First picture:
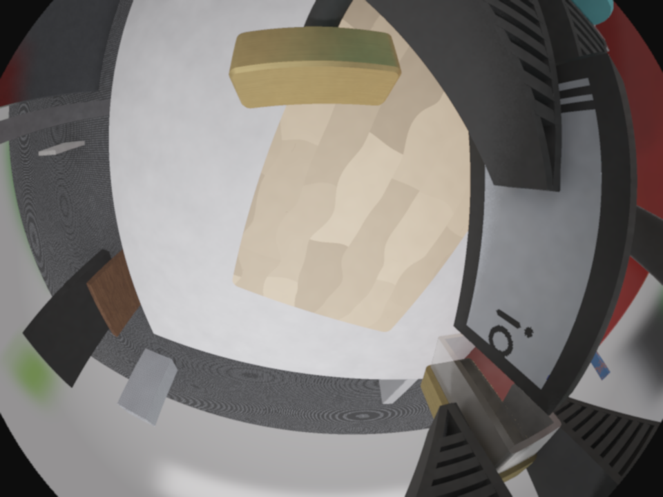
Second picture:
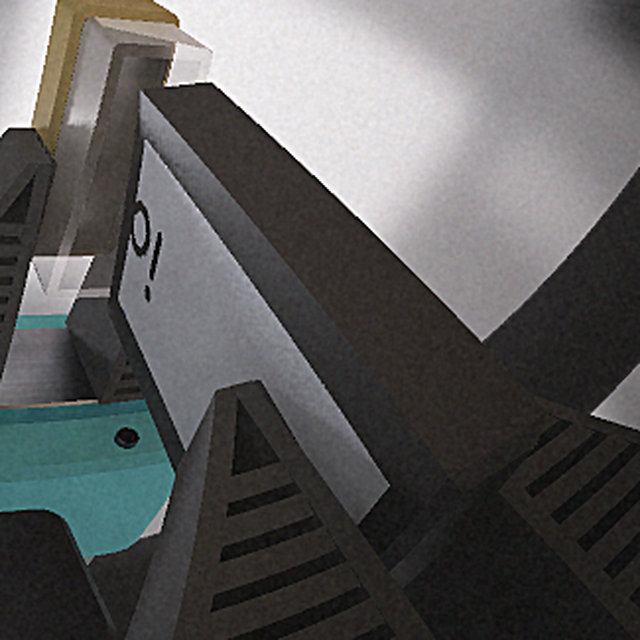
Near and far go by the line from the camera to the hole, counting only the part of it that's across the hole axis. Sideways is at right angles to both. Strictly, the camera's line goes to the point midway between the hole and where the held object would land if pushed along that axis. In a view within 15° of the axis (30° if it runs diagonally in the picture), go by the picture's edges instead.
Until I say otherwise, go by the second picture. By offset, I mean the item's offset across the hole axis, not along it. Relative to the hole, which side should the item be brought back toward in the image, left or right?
Left

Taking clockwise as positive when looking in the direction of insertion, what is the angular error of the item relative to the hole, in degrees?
-9°

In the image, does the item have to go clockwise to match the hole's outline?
Yes.

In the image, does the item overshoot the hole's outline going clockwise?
No.

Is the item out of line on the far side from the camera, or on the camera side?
On the far side from the camera, 1.9 mm.

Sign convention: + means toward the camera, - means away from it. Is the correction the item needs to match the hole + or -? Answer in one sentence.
The correction is +.

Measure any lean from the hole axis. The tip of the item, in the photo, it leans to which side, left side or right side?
right

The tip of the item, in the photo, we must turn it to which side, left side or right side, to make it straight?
left

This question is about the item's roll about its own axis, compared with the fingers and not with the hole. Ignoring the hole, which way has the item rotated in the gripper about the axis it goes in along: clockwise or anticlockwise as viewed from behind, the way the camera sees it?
anticlockwise

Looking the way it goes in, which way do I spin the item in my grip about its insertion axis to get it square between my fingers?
Clockwise

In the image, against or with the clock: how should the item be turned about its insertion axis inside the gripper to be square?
with the clock
